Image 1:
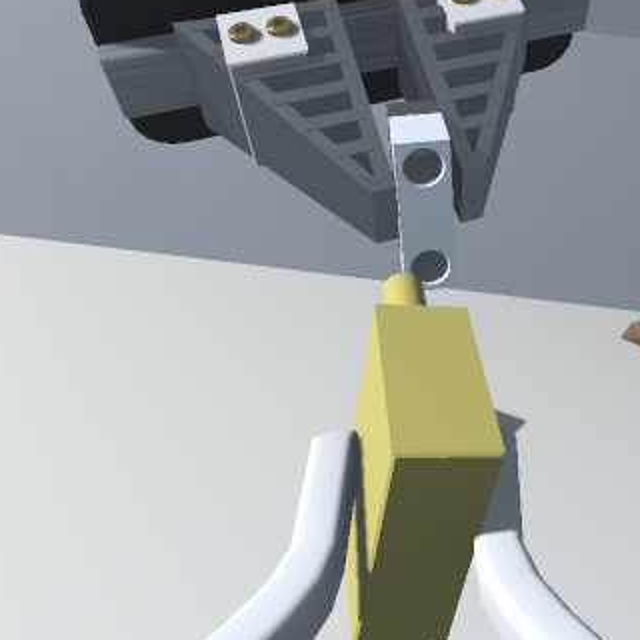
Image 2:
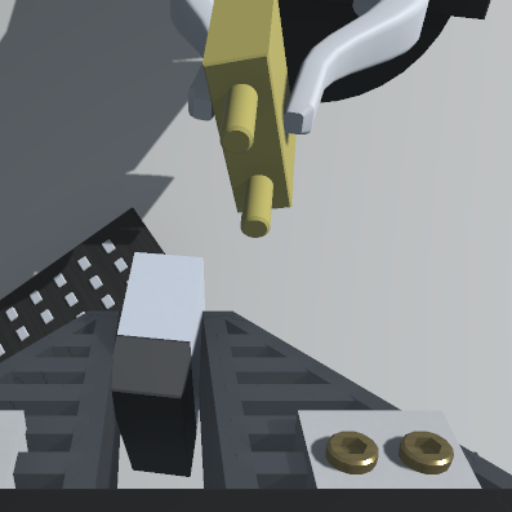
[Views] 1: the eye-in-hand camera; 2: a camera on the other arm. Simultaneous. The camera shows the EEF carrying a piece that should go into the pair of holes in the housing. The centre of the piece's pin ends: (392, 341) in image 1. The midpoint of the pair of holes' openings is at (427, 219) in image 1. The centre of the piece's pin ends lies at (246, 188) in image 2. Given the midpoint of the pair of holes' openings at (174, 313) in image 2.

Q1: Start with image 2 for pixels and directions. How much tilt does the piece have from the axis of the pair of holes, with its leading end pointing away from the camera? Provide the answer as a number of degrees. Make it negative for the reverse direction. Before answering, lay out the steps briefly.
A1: Leading end at (246, 188)
30 mm back along its center line: (256, 97)
If it were straight, that would be at (259, 85)
The difference has a component of 12.1 px further from the camera
At about 3.74 px/mm, that's 12.1 / 3.74 = 3.2 mm
Its rear end leans asin(3.2 / 30) = 6° that way, so its leading end points nearer to the camera
Answer: -6

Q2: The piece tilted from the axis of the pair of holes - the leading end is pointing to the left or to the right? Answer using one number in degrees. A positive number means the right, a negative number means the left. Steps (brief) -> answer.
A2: Leading end at (246, 188)
30 mm back along its center line: (256, 97)
If it were straight, that would be at (259, 85)
The difference has a component of 1.3 px to the left
At about 4.48 px/mm, that's 1.3 / 4.48 = 0.3 mm
Its rear end leans asin(0.3 / 30) = 1° that way, so its leading end points to the right
Answer: 1

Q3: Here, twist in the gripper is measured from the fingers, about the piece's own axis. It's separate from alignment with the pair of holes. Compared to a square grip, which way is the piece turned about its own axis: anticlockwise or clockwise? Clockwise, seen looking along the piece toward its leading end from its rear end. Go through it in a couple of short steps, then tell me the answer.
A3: Across its leading end, its midline runs from (231, 190) to (261, 186)
Square in the fingers, that would run from (230, 187) to (261, 189)
So it's rolled about 12° clockwise
Answer: clockwise

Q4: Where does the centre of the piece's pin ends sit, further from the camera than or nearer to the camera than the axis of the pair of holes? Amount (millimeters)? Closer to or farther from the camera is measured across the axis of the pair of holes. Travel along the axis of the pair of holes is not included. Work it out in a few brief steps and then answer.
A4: Image 2: leading end at (246, 188), pair of holes at (174, 313)
Image 1: leading end at (392, 341), pair of holes at (427, 219)
Let g be the gap along the axis, d the offset away from image 2's camera, and s the offset to the right in image 2
s ≈ 9.8 mm
In image 2 it looks 27.2 mm out along the axis: 0.85 g - 0.53 d + 0.02 s = 27.2
In image 1 it looks 18.3 mm out along the axis: 0.47 g + 0.88 d - 0.03 s = 18.3
Solving: g = 33.7 mm, d = 3.1 mm
Answer: further, 3.1 mm

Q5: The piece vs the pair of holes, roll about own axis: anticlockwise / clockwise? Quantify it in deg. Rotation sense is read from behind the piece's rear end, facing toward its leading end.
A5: clockwise, 12°
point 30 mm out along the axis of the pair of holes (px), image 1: (445, 301)
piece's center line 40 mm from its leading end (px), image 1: (421, 560)
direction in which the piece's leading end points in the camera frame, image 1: [-0.19, -0.54, 0.82]
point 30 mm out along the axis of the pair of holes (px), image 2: (197, 184)
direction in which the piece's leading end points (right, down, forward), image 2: [-0.14, 0.83, -0.54]
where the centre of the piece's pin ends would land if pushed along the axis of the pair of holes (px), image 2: (227, 330)
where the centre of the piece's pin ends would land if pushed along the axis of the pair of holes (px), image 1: (381, 242)

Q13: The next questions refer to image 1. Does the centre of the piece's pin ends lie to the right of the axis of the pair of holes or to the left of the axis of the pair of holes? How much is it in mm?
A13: left, 9.7 mm
